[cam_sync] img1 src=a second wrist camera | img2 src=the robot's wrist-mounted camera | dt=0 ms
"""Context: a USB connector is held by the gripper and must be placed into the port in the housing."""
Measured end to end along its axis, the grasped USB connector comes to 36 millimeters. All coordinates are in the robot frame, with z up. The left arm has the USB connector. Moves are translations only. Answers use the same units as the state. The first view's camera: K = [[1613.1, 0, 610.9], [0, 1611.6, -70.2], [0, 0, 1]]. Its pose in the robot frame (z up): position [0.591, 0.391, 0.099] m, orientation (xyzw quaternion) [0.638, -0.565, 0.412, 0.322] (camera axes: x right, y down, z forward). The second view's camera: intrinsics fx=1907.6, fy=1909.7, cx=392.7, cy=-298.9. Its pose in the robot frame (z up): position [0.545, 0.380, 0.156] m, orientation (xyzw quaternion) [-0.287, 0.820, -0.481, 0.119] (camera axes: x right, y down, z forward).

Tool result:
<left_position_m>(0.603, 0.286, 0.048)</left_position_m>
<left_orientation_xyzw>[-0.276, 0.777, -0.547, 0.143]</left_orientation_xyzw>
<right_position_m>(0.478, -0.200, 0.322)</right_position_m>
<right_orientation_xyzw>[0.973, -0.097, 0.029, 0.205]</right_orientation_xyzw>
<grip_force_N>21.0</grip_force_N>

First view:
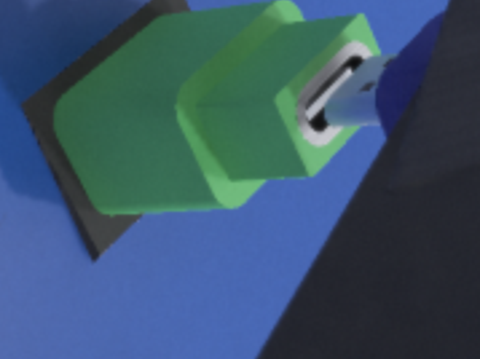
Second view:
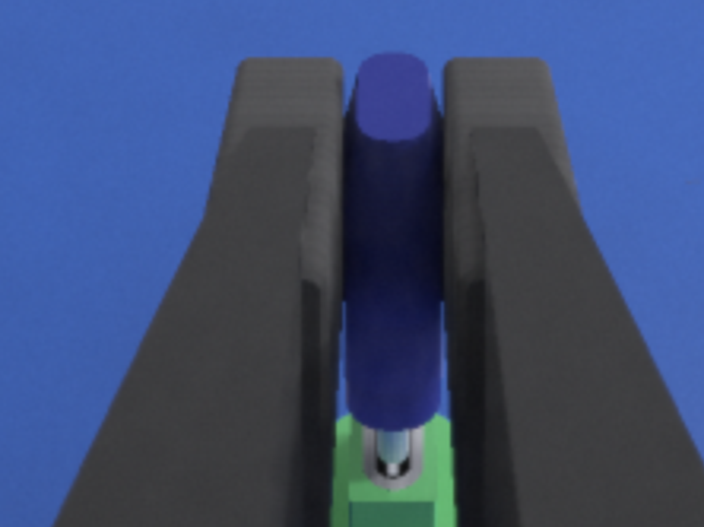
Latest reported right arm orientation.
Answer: [0.973, -0.097, 0.029, 0.205]
